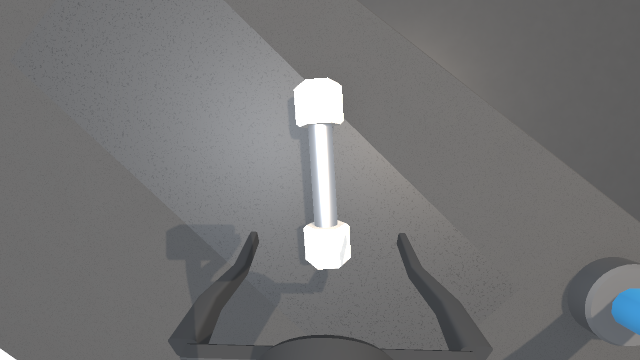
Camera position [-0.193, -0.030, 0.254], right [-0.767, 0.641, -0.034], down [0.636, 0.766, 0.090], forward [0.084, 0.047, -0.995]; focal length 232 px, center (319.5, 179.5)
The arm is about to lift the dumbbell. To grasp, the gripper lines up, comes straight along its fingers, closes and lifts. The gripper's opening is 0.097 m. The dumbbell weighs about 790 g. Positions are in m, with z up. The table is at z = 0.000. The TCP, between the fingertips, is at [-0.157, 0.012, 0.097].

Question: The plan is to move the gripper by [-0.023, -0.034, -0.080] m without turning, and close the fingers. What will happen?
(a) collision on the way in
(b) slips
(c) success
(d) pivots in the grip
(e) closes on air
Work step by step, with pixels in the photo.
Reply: Open fingertips: [276, 173] and [370, 173]
Their height above the table: 0.017 m
Way in: clear.
The fingers overlap it by 0.020 m from their tips.
Width at the pads: 0.024 m
Once gripped, the pads press on it head-on.
Weight: about 790 g
Center of mass: [323, 175]
The pads can hold that.
Answer: c

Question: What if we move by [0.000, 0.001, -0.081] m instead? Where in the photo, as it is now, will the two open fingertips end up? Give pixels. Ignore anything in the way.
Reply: [282, 212] and [374, 213]

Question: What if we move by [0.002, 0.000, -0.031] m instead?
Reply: [267, 226] and [384, 227]

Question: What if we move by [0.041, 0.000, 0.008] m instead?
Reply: [210, 278] and [352, 280]

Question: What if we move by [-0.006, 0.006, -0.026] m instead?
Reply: [278, 227] and [398, 228]

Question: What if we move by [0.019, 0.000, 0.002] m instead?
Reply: [236, 255] and [375, 257]

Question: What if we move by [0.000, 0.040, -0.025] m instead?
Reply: [299, 264] and [419, 266]

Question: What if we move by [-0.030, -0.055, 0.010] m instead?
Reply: [232, 149] and [384, 148]
